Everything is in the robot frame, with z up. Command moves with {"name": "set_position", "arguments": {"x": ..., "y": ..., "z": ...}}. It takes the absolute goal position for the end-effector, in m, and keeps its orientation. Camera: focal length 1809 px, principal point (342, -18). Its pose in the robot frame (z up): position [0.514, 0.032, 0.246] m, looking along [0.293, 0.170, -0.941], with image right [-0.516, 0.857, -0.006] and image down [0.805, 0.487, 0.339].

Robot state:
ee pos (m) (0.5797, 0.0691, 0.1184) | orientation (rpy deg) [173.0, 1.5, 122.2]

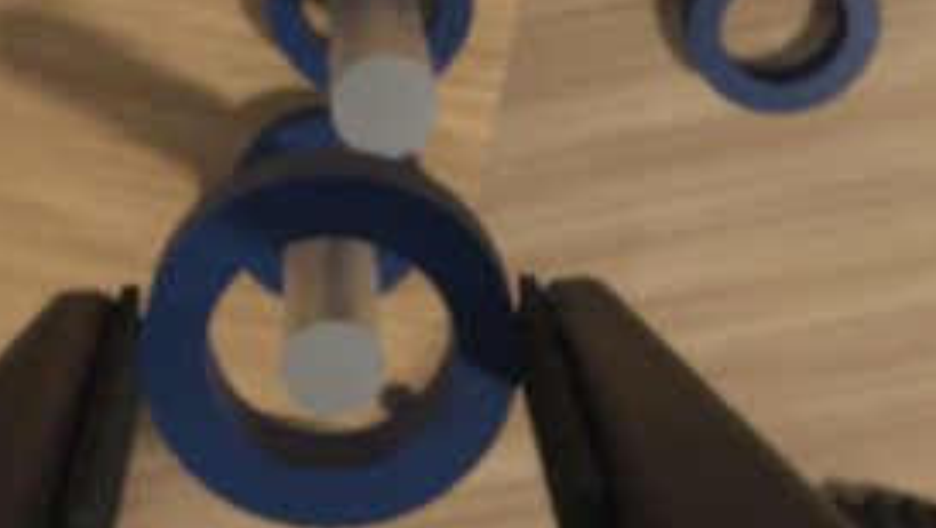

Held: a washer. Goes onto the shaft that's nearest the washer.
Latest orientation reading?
[173.0, 1.5, 122.2]
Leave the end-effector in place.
{"name": "set_position", "arguments": {"x": 0.5797, "y": 0.0691, "z": 0.1184}}
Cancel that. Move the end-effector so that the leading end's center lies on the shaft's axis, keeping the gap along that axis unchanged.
{"name": "set_position", "arguments": {"x": 0.5760, "y": 0.0751, "z": 0.1182}}
